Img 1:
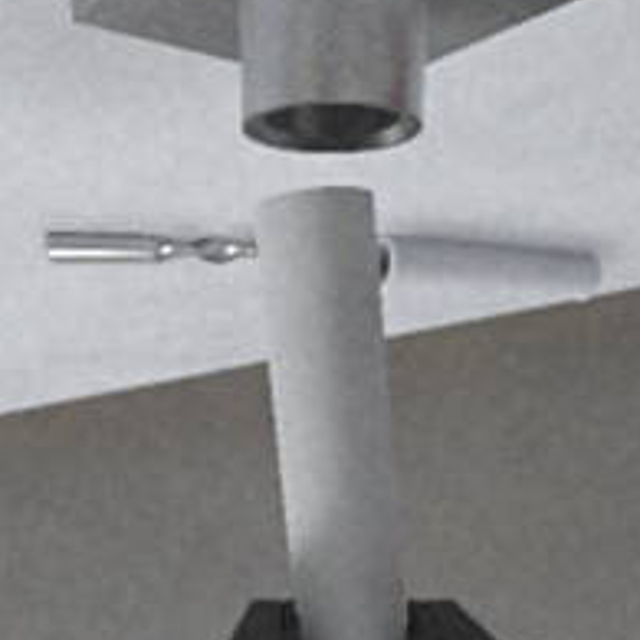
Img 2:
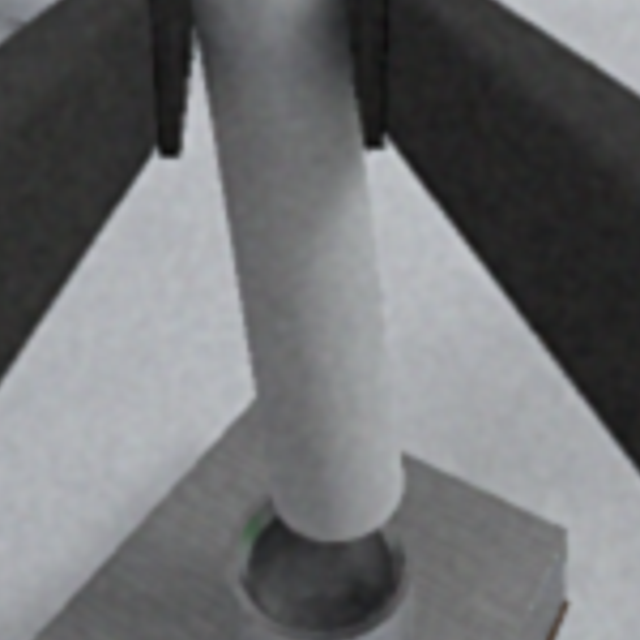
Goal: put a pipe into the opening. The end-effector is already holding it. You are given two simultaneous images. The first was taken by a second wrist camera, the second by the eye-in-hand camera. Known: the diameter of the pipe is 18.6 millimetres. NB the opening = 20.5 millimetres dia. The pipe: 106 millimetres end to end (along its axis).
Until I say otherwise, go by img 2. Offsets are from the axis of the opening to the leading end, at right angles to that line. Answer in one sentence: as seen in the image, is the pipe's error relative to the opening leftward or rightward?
Its error is rightward.

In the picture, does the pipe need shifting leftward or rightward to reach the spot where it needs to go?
It needs shifting leftward.

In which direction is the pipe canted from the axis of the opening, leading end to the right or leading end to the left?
right

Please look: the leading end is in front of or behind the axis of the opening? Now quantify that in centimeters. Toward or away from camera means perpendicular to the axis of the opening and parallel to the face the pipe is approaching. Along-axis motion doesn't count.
behind, 0.32 cm

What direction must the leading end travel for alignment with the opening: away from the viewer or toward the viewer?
toward

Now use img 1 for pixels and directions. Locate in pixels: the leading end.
[312, 202]

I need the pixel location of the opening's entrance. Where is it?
[332, 130]

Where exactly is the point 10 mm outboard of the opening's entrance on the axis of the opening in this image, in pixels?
[331, 204]

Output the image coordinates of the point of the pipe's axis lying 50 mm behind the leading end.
[342, 525]

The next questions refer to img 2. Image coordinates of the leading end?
[337, 483]

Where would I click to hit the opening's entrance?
[320, 554]

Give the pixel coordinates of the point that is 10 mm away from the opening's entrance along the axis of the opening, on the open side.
[319, 497]

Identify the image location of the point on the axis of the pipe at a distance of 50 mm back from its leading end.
[293, 174]

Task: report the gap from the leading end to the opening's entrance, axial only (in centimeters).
0.91 cm

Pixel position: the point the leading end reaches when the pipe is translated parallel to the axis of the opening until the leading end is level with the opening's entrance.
[338, 534]

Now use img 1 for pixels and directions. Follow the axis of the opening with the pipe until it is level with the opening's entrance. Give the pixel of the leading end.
[313, 136]
